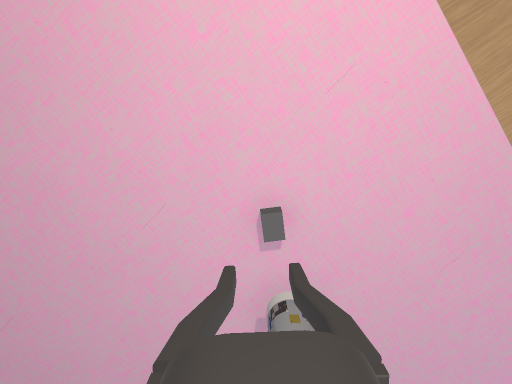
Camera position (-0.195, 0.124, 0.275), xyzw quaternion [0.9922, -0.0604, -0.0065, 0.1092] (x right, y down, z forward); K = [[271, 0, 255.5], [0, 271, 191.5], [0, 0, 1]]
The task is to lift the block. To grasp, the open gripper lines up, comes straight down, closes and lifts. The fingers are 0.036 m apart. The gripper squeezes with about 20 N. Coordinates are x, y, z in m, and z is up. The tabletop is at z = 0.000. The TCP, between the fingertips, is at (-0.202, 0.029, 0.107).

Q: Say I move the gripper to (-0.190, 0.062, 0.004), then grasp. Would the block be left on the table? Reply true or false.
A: true

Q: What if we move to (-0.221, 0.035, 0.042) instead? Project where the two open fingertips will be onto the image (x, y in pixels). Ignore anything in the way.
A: (220, 234) and (259, 232)

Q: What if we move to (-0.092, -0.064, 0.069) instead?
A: (377, 334) and (419, 332)

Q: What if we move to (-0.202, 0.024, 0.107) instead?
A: (237, 281) and (289, 279)

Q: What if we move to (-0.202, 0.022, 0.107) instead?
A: (237, 285) and (290, 283)
